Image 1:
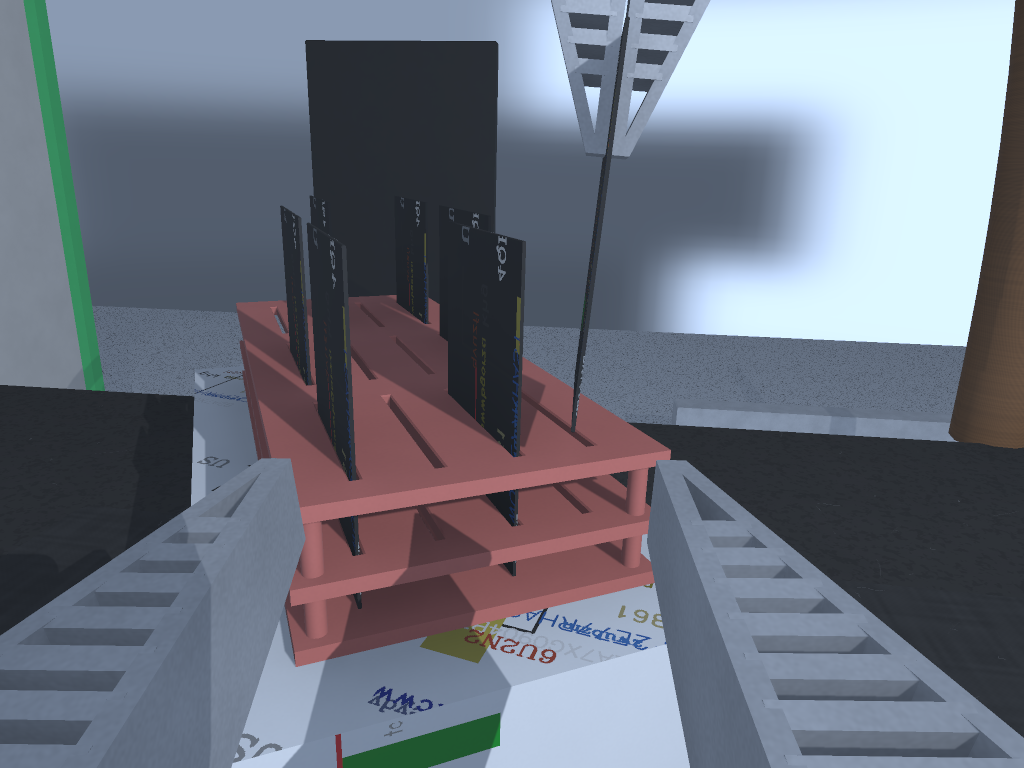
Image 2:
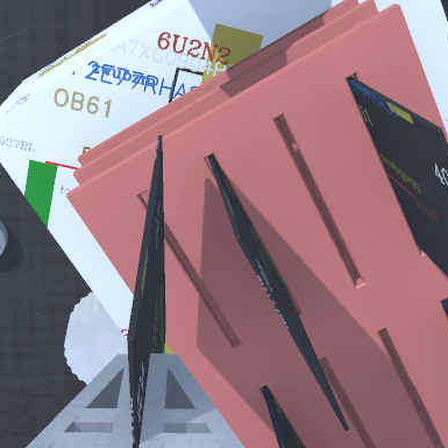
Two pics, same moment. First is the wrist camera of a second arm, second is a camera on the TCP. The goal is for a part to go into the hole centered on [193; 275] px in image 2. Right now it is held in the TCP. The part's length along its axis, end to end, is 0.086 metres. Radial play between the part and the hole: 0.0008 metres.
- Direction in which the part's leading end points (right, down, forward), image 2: [0.02, -0.48, 0.88]
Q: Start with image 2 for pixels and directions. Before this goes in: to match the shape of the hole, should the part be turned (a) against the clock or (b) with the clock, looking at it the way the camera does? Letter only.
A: a
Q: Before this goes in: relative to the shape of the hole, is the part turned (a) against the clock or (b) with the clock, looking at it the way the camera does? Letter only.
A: b
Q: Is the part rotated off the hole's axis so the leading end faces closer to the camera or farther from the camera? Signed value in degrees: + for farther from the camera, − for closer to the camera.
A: -1
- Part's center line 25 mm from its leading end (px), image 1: (587, 305)
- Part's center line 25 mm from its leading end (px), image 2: (158, 286)
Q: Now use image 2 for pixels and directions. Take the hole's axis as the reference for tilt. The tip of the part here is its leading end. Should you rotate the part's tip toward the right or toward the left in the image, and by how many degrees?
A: Toward the left, 4°
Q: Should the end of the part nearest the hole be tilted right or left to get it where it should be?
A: left
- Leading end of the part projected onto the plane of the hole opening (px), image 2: (161, 225)
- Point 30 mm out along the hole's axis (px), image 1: (548, 308)
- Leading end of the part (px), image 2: (162, 238)
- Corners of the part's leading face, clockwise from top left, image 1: (574, 374), (577, 374), (574, 430), (570, 430)
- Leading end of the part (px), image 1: (574, 398)
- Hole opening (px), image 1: (544, 410)
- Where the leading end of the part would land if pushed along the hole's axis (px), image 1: (573, 431)
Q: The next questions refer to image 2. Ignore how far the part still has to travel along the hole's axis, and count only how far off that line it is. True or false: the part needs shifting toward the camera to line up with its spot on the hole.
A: False
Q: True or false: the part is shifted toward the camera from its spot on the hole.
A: True
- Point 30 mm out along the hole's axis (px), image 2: (202, 330)
